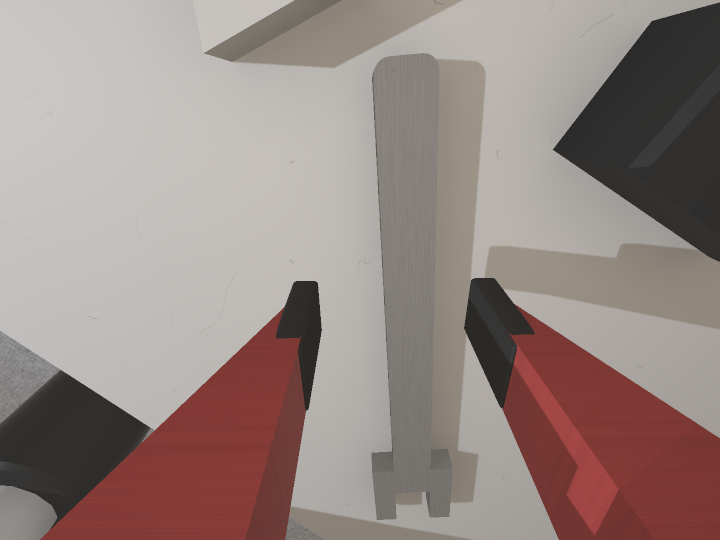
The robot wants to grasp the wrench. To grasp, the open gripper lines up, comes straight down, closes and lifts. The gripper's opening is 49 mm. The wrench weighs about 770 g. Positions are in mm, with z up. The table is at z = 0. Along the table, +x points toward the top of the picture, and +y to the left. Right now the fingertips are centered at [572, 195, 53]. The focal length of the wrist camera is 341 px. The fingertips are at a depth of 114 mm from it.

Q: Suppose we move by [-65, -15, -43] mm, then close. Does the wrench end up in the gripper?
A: Yes.
